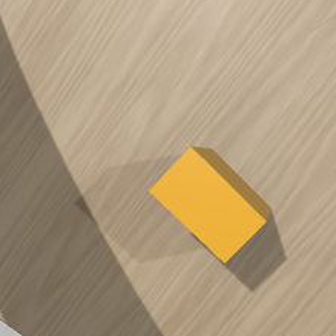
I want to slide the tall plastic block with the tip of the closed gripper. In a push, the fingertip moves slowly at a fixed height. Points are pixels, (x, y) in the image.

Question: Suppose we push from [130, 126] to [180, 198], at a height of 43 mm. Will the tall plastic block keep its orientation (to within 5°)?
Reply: No.
